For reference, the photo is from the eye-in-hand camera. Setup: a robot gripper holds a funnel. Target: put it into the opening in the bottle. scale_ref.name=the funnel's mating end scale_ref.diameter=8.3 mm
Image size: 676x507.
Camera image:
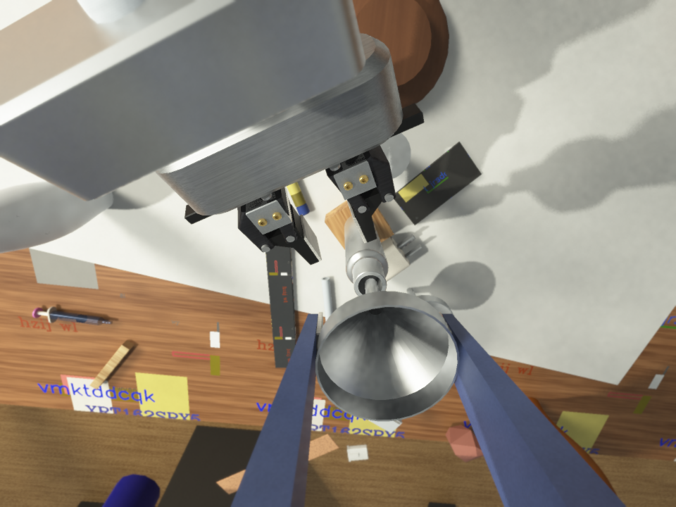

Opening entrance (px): (370, 286)
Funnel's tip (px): (370, 283)
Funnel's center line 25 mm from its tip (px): (375, 306)
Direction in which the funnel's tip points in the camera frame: [0.00, -0.37, 0.93]
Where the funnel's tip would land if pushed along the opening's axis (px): (370, 282)
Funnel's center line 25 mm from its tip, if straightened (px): (375, 306)
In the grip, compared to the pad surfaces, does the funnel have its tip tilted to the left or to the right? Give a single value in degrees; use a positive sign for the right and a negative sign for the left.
0
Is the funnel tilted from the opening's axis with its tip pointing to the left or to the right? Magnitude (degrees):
0°
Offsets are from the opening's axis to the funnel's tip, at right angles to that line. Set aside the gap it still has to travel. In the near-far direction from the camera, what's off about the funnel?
It's too near the camera.
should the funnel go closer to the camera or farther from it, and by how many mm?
farther from the camera, 2.3 mm
